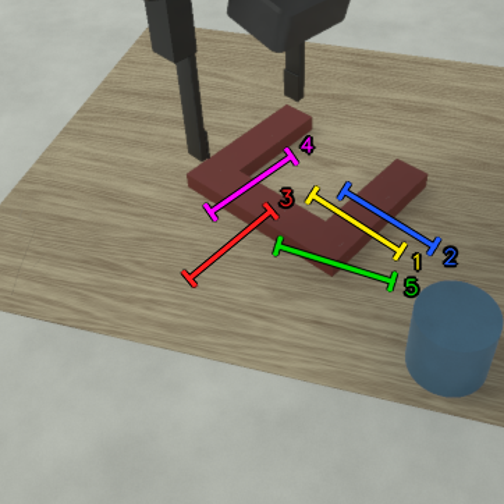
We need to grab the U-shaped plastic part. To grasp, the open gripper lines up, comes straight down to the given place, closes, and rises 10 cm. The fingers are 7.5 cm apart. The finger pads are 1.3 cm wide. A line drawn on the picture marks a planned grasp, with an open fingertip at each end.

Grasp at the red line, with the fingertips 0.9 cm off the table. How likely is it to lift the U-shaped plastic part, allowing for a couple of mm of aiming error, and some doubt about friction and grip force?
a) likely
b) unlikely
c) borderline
b
